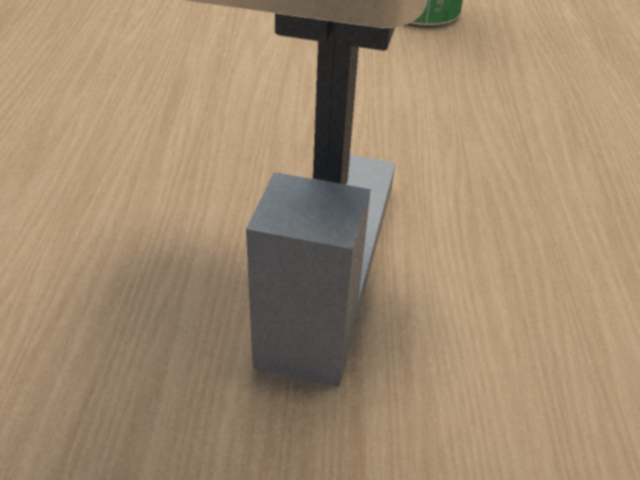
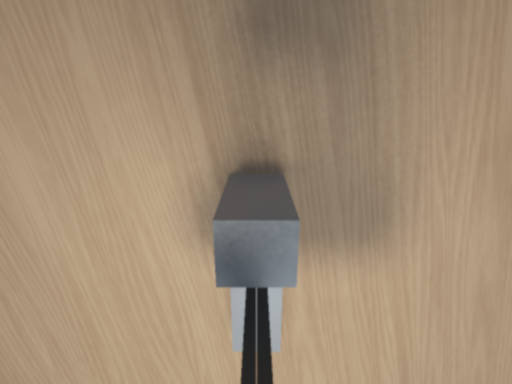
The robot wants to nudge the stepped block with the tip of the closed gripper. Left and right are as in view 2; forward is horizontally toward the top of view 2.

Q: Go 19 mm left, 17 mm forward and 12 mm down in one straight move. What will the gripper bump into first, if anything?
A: The stepped block
